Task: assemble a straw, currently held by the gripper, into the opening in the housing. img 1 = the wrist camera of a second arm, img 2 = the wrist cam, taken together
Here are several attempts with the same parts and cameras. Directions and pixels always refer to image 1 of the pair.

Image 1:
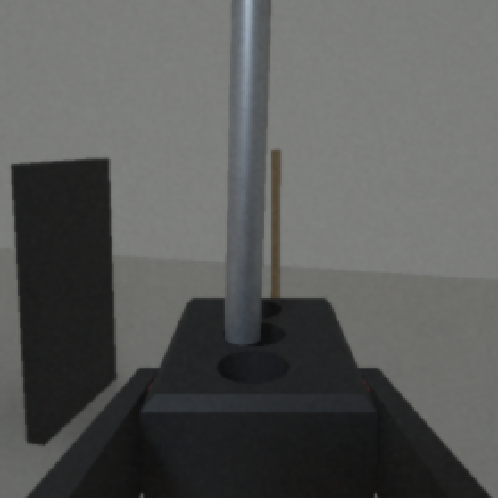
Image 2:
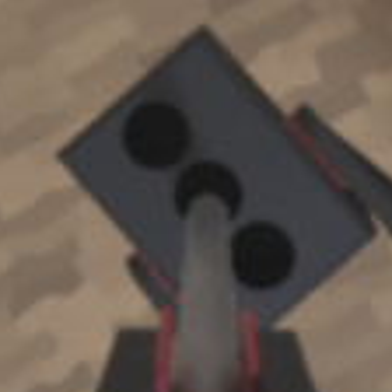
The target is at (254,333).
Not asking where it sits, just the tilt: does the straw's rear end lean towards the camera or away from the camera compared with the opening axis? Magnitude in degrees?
towards, 2°
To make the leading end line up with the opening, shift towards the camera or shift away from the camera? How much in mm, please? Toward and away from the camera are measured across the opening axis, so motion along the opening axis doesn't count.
away, 3 mm
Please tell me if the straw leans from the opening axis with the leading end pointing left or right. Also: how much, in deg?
left, 2°
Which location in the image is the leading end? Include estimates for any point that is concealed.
(242,337)
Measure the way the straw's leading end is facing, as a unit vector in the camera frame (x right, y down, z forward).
[-0.03, 0.99, 0.14]

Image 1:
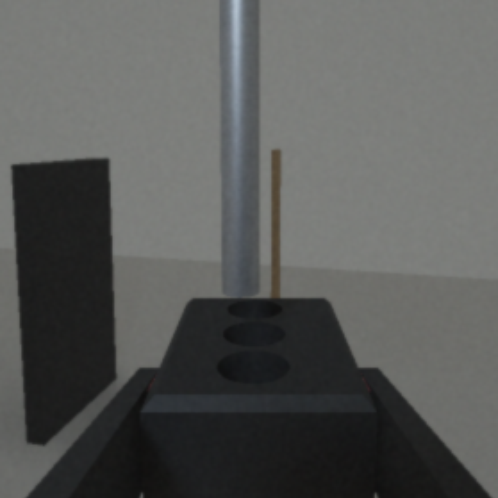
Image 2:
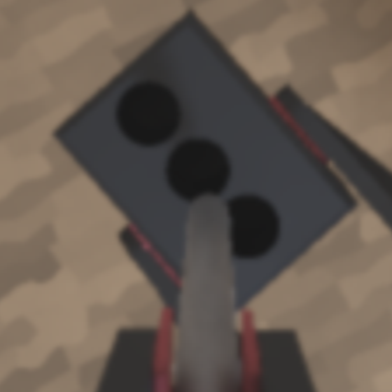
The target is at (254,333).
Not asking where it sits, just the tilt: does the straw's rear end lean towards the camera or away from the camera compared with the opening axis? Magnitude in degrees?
0°
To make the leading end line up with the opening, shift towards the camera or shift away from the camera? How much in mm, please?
away, 7 mm
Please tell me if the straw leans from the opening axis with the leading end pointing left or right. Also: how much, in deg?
0°
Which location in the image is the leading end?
(240,291)
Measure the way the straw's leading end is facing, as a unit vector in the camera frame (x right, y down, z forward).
[0.00, 0.99, 0.12]

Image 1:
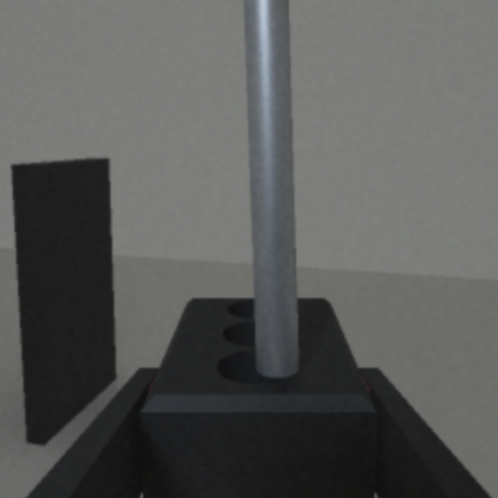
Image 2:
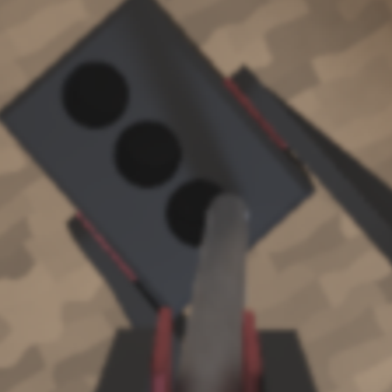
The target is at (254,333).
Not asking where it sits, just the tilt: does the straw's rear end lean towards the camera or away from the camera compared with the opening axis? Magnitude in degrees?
away, 2°
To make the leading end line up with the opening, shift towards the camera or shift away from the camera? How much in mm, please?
away, 22 mm
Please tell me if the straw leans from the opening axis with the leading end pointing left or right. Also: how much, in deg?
right, 2°
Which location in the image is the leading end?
(277,368)
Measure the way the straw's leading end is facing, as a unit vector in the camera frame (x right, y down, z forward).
[0.03, 1.00, 0.09]
